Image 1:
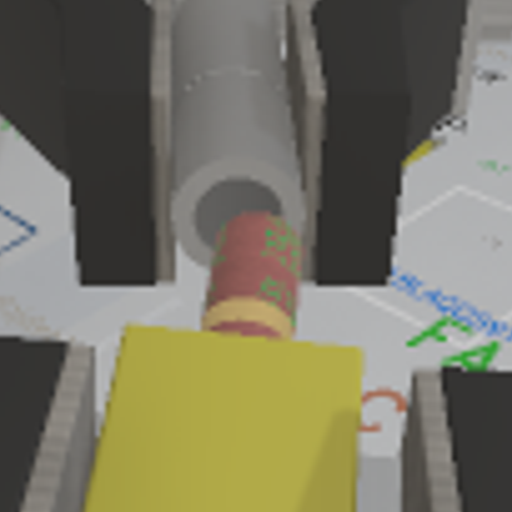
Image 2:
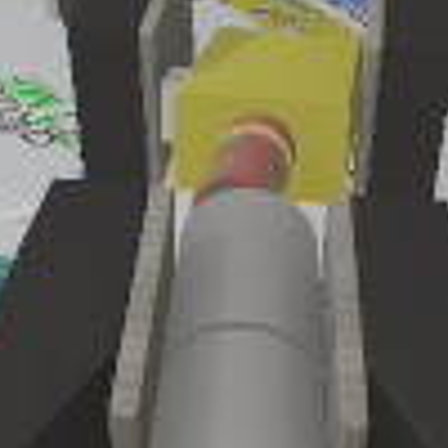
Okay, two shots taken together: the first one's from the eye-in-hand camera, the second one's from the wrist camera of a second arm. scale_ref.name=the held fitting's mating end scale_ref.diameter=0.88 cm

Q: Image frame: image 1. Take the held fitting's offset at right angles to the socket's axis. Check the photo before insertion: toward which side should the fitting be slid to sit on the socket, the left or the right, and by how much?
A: The left, 1.8 mm
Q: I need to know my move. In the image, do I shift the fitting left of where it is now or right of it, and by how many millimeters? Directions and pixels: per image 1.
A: Left of it, 1.8 mm
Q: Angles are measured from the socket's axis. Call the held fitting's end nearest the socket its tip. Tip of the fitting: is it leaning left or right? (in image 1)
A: Right.
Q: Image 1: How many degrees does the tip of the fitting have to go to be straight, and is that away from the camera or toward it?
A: 8.3°, away from the camera
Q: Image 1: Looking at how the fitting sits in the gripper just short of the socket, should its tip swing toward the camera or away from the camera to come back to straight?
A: Its tip should swing 8.3° away from the camera.
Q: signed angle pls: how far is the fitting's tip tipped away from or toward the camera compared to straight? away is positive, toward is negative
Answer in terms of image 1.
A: -8.3°
